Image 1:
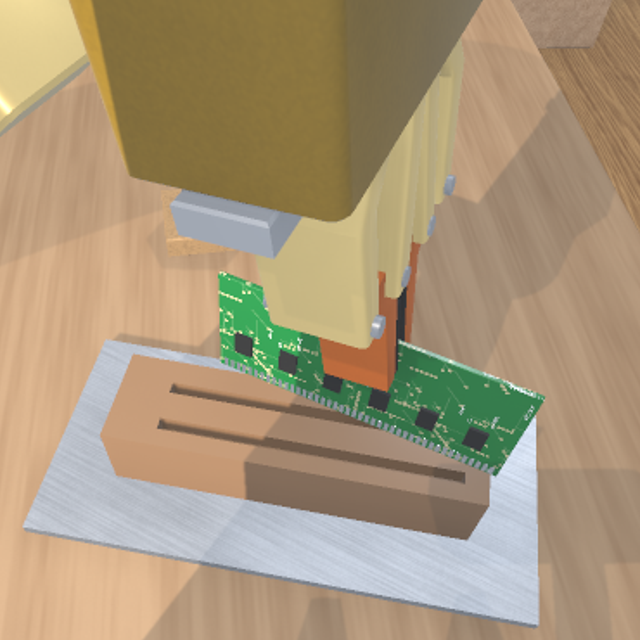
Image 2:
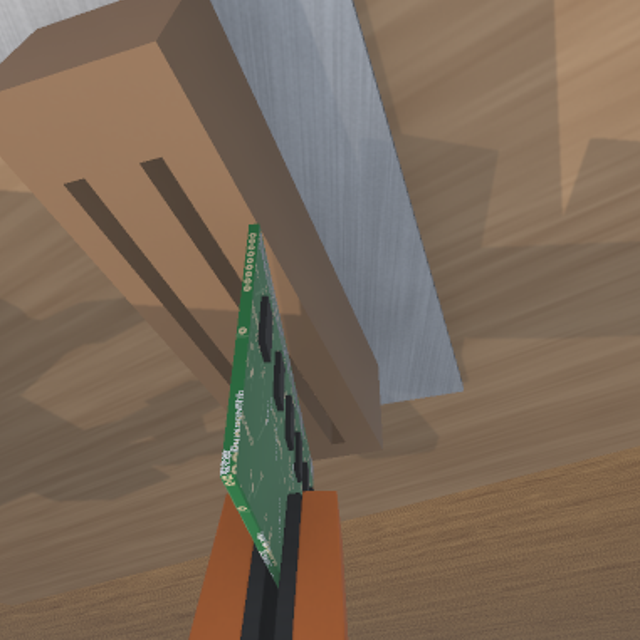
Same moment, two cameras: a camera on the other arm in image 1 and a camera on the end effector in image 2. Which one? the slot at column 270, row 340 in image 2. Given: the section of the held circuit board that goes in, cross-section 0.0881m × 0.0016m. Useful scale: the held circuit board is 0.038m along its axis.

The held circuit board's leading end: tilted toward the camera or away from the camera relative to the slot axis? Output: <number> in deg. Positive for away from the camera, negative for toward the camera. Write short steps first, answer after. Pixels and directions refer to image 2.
Leading end at (290, 378)
20 mm back along its center line: (287, 475)
If it were straight, that would be at (282, 474)
The difference has a component of 0.5 px away from the camera
At about 2.39 px/mm, that's 0.5 / 2.39 = 0.2 mm
Its tail end leans asin(0.2 / 20) = 1° that way, so its leading end points toward the camera
=> -1
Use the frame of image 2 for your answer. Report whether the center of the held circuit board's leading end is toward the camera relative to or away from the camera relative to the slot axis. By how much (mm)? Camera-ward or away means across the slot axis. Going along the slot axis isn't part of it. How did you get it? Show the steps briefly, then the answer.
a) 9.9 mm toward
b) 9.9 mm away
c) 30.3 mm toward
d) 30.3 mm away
Image 2: leading end at (290, 378), slot at (270, 340)
Image 1: leading end at (354, 415), slot at (317, 413)
Let g be the gap along the axis, d the offset away from image 2's camera, and s the offset to the right in image 2
s ≈ 4.7 mm
In image 2 it looks 7.3 mm out along the axis: 0.81 g + 0.59 d - 0.02 s = 7.3
In image 1 it looks 10.9 mm across the axis (right is positive): 0.87 d + 0.49 s = 10.9
Solving: g = 1.9 mm, d = 9.9 mm
=> b
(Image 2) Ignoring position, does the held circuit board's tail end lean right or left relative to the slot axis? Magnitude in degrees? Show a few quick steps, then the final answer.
Leading end at (290, 378)
20 mm back along its center line: (287, 475)
If it were straight, that would be at (282, 474)
The difference has a component of 5.4 px right
At about 5.53 px/mm, that's 5.4 / 5.53 = 1.0 mm
Its tail end leans asin(1.0 / 20) = 3° that way, so its leading end points left
=> right, 3°
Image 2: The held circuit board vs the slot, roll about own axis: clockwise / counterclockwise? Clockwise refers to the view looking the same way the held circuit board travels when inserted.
clockwise
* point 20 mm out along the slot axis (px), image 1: (321, 375)
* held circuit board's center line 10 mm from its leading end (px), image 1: (358, 396)
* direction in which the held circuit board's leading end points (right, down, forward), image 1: [-0.09, 0.59, 0.80]
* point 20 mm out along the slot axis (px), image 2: (259, 436)
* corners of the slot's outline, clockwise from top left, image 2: (139, 164), (162, 158), (345, 442), (331, 444)
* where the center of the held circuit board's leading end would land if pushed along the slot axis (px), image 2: (290, 370)
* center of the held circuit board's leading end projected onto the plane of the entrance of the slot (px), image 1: (353, 419)
